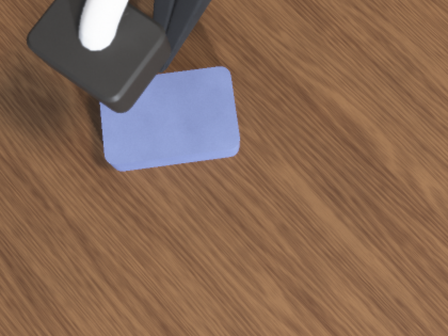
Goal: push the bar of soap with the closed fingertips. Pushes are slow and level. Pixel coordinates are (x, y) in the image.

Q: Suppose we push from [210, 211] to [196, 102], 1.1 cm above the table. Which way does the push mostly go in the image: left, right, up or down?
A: up

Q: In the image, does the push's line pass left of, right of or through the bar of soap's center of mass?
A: Right of it

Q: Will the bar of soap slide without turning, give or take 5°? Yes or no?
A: No
